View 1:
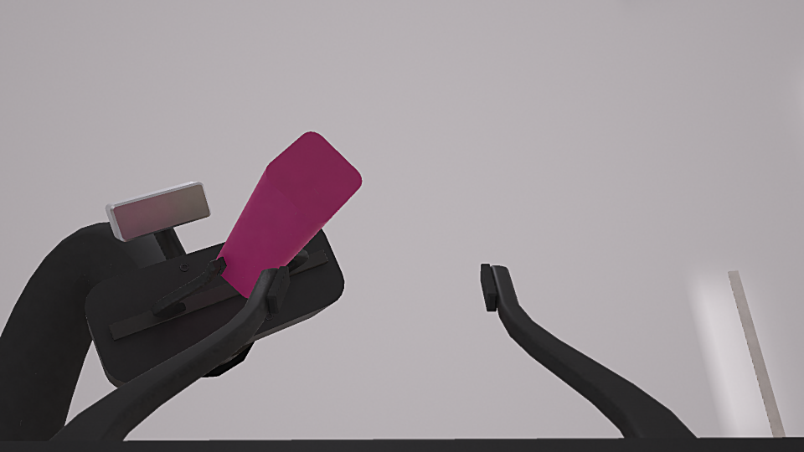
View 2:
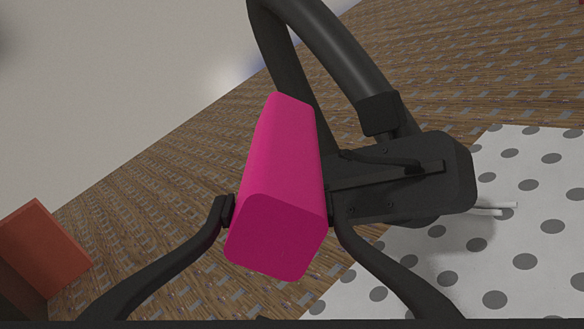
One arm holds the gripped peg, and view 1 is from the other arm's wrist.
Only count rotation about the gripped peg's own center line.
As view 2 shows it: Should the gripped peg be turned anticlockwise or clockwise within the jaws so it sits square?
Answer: Anticlockwise
